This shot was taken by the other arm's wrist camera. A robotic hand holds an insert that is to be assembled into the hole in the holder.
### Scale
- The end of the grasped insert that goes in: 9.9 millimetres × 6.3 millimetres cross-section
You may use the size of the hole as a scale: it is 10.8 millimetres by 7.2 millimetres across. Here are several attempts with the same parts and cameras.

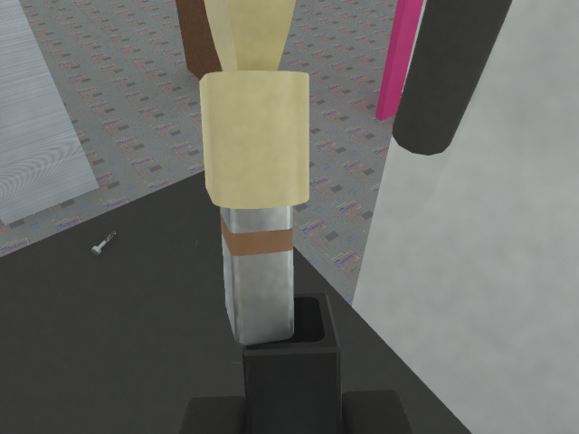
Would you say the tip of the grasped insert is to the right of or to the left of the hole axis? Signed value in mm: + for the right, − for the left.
-4
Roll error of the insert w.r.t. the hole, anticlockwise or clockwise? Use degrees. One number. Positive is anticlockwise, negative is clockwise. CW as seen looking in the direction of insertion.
14
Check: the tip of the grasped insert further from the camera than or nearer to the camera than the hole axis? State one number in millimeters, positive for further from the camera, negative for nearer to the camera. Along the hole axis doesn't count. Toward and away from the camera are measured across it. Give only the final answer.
-1
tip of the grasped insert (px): [257, 321]
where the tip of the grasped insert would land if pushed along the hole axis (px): [257, 322]

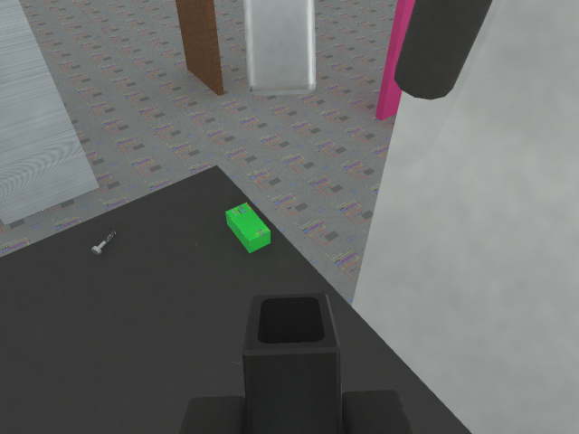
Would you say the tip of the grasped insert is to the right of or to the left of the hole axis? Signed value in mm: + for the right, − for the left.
0
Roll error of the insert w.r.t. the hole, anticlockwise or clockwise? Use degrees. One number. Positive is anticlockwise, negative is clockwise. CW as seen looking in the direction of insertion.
0
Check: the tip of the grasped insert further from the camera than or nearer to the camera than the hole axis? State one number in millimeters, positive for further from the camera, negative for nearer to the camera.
0
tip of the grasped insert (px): [282, 92]
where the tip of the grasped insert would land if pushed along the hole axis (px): [290, 317]

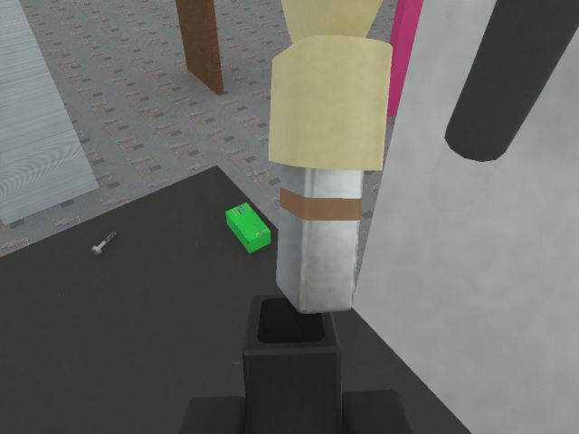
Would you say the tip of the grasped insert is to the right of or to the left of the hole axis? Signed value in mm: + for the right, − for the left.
3
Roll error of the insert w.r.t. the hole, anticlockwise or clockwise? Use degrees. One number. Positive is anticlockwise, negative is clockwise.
16
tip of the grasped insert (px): [311, 295]
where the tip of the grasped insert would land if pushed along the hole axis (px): [312, 317]

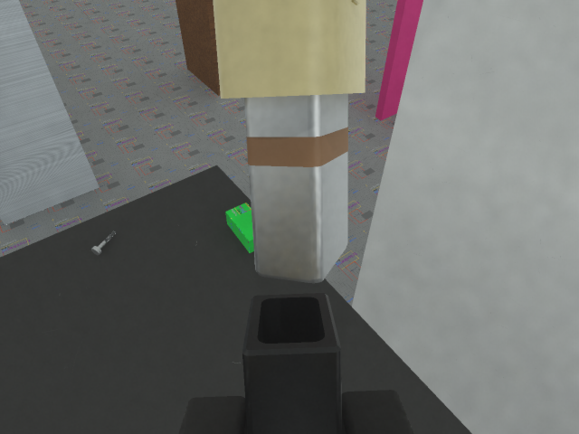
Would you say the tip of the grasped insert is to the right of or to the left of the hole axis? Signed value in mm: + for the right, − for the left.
2
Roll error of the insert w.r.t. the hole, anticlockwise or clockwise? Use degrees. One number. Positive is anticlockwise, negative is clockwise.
-22
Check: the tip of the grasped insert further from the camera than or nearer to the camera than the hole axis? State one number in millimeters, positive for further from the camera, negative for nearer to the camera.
-7
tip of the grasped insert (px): [304, 259]
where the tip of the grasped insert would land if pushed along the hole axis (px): [307, 349]

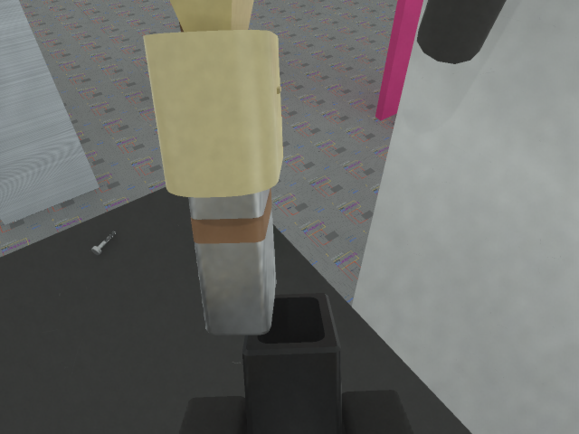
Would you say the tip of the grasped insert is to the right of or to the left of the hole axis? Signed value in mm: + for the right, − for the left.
-5
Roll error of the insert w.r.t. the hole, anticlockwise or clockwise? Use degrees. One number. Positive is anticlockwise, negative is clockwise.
-3
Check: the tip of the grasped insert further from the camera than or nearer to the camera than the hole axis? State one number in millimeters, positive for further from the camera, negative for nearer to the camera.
-3
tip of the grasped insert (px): [244, 306]
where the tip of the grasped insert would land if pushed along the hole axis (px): [246, 335]

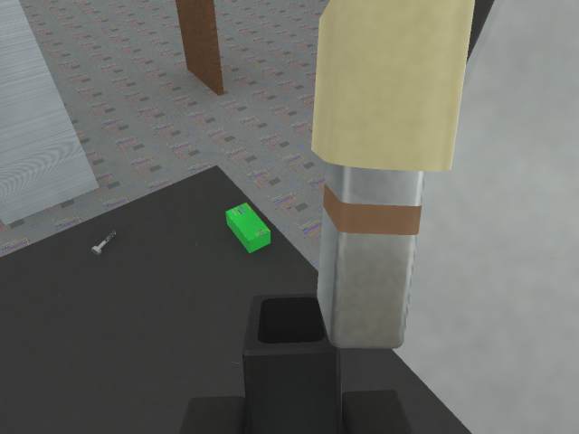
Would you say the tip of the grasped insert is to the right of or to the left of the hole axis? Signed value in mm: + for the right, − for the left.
7
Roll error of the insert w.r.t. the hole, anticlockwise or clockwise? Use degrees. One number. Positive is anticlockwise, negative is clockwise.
2
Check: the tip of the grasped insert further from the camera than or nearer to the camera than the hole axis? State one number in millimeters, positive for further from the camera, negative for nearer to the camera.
-9
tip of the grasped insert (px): [355, 320]
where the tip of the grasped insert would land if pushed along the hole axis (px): [355, 362]

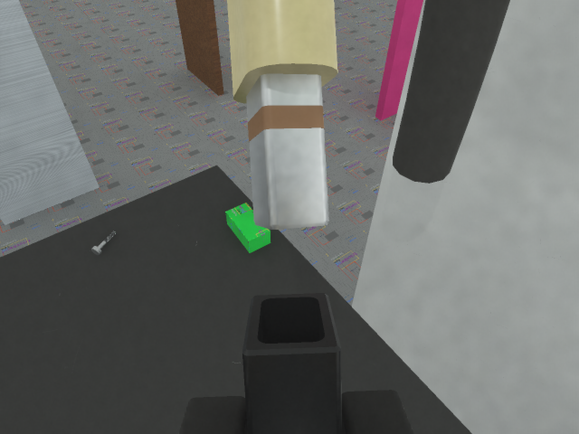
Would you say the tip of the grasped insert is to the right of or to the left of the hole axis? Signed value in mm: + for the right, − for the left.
0
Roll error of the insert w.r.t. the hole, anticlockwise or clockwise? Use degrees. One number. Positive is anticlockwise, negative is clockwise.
15
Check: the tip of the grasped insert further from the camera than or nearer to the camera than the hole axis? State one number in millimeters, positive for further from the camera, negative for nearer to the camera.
0
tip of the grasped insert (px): [289, 225]
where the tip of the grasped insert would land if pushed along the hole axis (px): [292, 317]

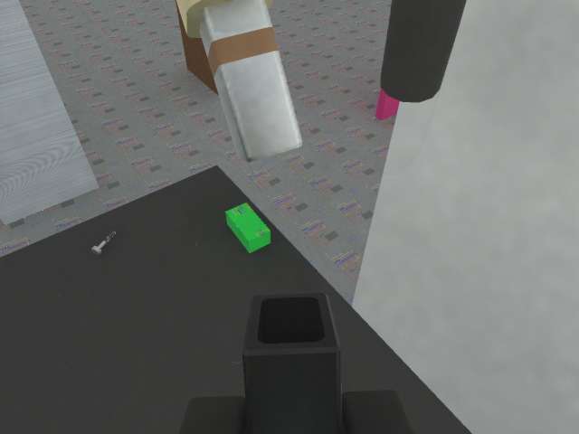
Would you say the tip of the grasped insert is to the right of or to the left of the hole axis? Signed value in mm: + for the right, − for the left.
-2
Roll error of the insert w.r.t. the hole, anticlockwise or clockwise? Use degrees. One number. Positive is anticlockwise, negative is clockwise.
13
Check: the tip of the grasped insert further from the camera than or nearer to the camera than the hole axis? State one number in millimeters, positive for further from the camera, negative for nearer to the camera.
4
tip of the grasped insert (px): [268, 152]
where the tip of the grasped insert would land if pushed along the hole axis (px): [275, 304]
